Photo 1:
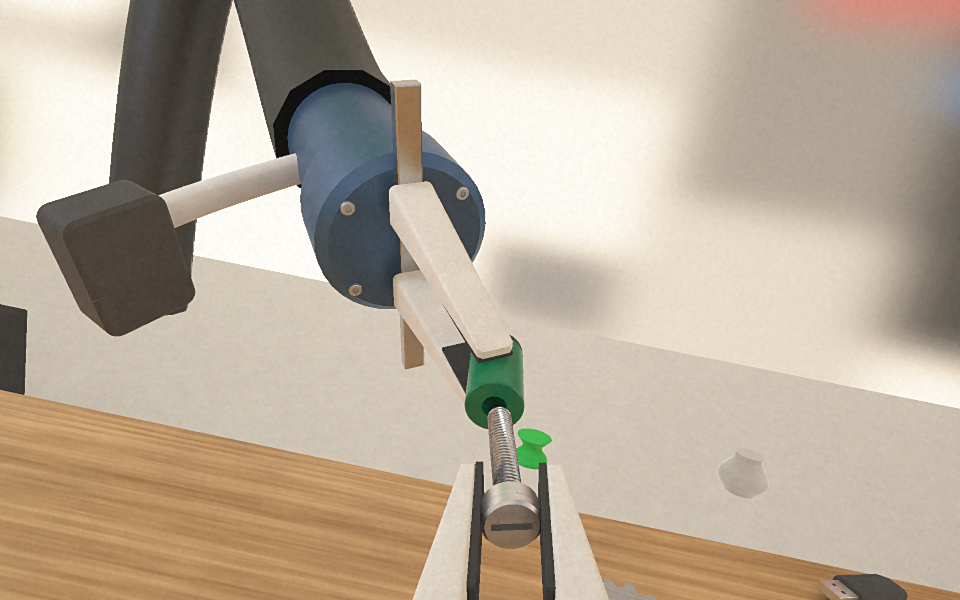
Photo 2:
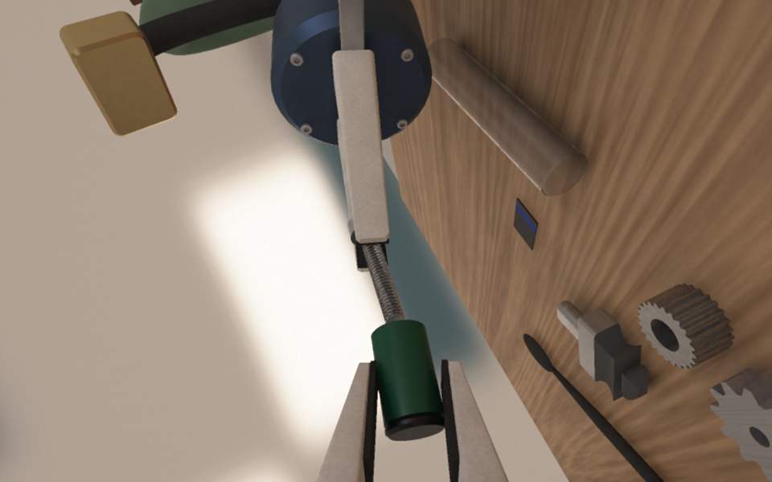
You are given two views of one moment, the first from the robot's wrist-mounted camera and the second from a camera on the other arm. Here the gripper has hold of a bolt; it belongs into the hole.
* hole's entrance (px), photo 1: (494, 407)
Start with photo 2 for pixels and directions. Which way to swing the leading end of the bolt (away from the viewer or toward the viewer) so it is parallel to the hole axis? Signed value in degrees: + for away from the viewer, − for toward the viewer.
4
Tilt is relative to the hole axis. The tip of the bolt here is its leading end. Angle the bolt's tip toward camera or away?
away
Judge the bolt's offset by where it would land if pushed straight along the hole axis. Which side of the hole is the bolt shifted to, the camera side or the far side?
The far side, 1 mm.
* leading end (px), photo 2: (395, 321)
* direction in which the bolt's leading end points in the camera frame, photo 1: [-0.03, -0.34, 0.94]
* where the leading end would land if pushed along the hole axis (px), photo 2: (397, 333)
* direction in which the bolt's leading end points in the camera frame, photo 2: [0.26, 0.74, -0.62]
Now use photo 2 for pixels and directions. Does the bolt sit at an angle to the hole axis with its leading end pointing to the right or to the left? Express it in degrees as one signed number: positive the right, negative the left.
7
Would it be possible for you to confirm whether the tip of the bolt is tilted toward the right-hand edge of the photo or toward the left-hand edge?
It is tilted toward the right-hand edge.
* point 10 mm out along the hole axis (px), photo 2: (391, 299)
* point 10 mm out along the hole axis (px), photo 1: (493, 432)
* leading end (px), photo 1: (499, 416)
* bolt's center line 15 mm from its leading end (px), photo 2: (381, 278)
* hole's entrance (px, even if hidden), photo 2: (397, 331)
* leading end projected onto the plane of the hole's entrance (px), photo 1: (499, 407)
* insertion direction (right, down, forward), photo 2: [0.16, 0.81, -0.57]
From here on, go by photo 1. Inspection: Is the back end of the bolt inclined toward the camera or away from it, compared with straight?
The back end is inclined 6° toward the camera.
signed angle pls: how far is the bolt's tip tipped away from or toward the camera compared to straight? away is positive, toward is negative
+6°
